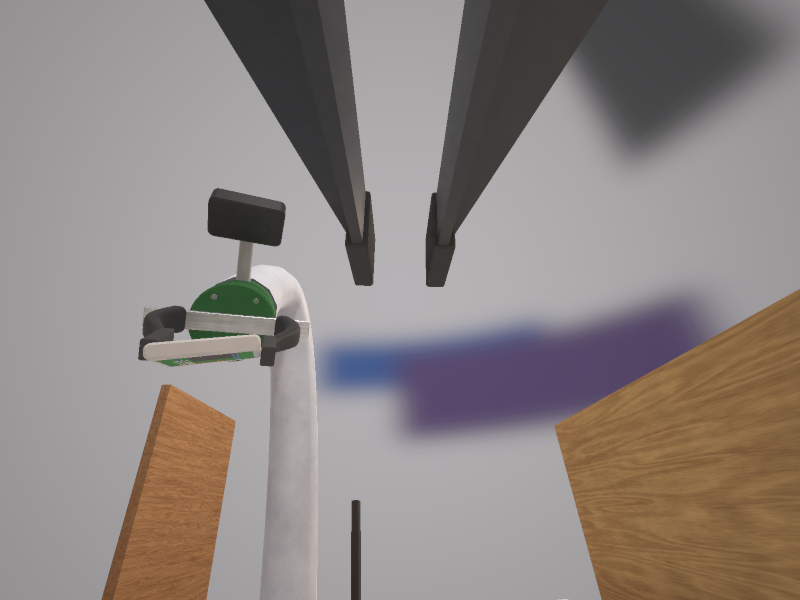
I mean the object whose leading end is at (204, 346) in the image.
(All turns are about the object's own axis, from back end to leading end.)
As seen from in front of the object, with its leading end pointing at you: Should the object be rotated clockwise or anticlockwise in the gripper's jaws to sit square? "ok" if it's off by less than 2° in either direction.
Clockwise
